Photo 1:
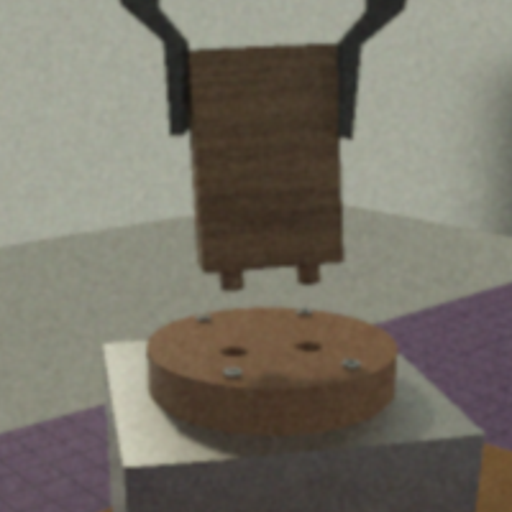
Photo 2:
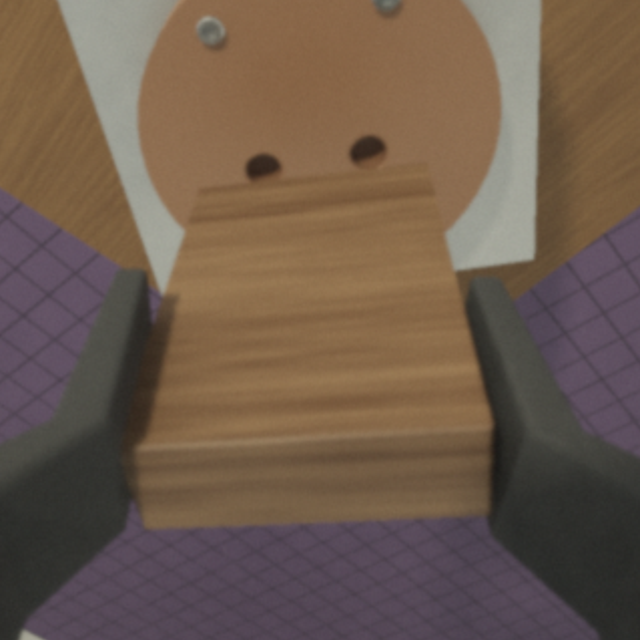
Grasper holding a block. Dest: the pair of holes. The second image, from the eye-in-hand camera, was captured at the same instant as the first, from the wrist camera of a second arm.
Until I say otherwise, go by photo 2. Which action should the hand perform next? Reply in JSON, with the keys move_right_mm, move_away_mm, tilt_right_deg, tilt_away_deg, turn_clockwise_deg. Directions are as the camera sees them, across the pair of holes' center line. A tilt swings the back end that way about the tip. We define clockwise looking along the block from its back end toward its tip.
{"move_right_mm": 0.2, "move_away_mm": 3.1, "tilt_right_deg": 3, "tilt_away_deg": 1, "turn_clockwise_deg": -2}

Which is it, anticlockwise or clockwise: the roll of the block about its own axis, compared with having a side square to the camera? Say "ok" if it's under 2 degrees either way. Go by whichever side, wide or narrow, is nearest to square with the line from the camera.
Anticlockwise

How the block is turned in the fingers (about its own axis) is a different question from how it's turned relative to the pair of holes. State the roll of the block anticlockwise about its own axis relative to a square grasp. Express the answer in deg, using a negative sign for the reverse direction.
11
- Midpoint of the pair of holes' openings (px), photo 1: (272, 349)
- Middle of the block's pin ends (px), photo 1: (270, 285)
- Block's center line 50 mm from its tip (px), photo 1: (263, 125)
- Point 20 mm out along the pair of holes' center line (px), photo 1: (272, 287)
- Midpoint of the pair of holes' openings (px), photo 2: (315, 163)
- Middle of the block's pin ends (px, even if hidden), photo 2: (316, 192)
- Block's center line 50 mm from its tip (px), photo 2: (309, 352)
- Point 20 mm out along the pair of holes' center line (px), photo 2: (318, 206)
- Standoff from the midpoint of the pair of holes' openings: 0.0198 m
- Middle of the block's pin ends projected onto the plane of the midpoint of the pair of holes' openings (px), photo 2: (314, 151)
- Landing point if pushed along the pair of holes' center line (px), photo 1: (270, 345)

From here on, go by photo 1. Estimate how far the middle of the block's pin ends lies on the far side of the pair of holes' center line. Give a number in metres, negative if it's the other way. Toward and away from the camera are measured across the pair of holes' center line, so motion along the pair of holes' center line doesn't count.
0.0030

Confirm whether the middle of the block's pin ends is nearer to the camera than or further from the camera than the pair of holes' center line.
Further

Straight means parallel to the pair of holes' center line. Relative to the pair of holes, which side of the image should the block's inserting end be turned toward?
Left

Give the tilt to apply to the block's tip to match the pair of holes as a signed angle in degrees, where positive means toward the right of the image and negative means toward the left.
-3°
